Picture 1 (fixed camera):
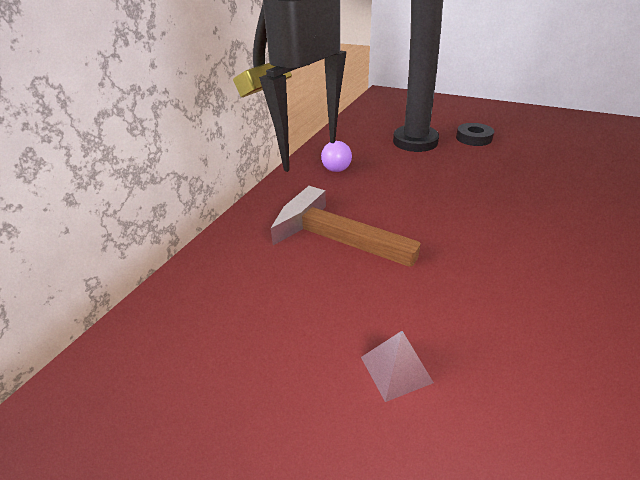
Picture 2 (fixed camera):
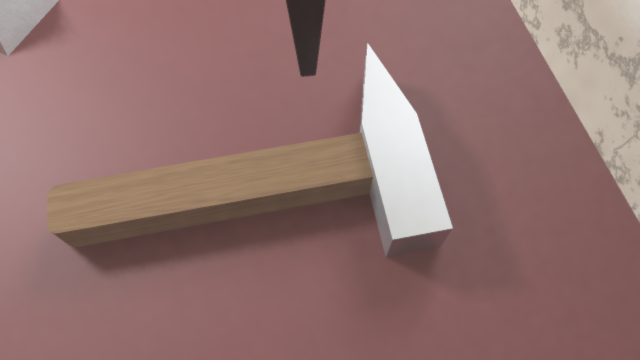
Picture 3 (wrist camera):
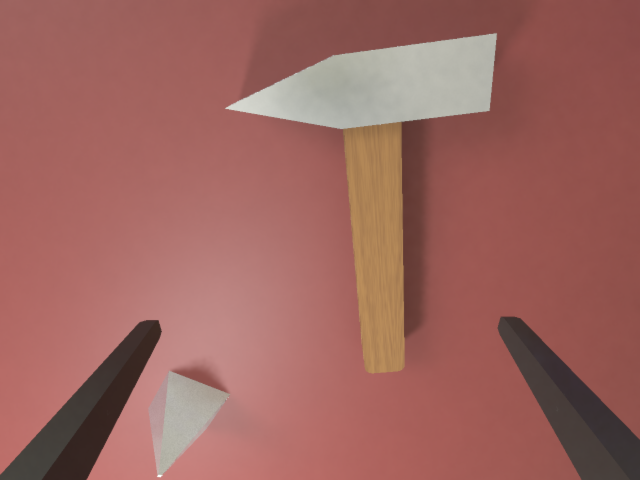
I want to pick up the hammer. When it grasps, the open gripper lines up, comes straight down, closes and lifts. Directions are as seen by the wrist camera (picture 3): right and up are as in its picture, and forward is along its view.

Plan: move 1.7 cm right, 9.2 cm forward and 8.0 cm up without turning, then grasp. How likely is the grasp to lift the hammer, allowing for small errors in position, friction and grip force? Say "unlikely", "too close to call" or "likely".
likely

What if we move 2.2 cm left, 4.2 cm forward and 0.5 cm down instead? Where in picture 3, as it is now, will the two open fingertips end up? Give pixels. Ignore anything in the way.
(153, 311) and (384, 309)

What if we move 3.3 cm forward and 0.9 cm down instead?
(202, 327) and (451, 325)
